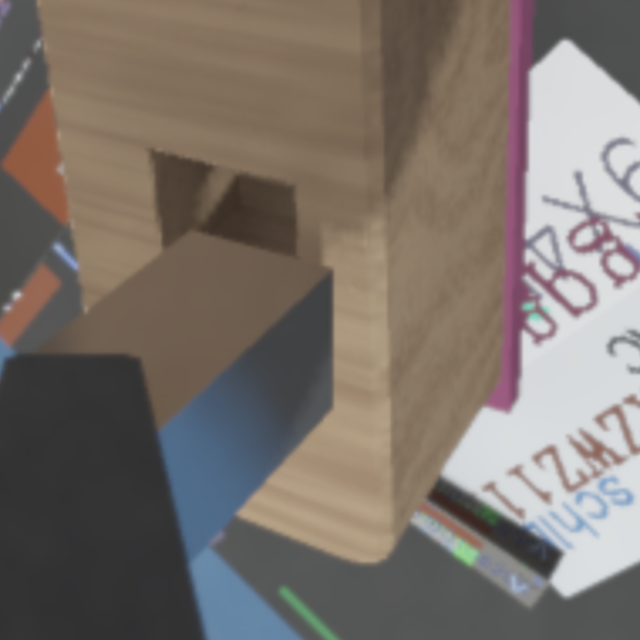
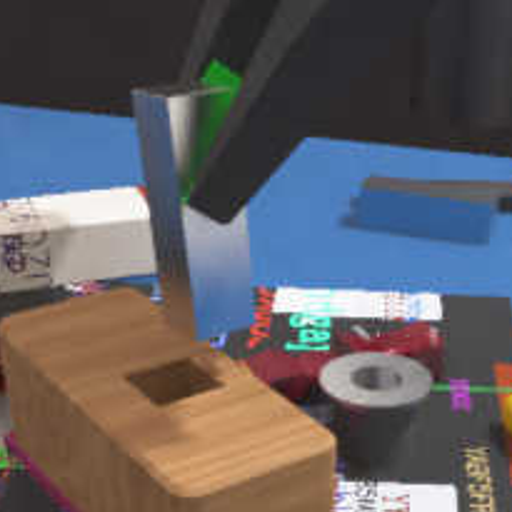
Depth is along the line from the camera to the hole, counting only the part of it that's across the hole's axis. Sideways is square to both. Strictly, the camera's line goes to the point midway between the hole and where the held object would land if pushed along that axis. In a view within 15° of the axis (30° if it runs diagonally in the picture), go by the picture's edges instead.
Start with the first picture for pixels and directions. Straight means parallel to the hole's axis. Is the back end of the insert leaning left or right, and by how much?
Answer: Left, 4°
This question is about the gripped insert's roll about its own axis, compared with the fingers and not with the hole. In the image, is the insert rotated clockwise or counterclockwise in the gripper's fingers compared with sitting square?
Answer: counterclockwise
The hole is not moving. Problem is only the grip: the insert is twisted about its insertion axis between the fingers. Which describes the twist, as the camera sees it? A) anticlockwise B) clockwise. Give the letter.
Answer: A
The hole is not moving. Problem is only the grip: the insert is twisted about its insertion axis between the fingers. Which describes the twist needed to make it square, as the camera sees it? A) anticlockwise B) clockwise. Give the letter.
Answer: B
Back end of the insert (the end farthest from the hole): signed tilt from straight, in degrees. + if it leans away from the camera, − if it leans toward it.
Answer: -5°
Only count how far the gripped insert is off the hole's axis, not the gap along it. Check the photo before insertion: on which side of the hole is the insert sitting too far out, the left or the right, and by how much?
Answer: The right, 8.8 mm
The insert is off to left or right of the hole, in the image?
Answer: Right
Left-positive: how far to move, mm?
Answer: 8.8 mm
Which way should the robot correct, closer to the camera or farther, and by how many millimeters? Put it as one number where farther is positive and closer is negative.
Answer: +7.0 mm
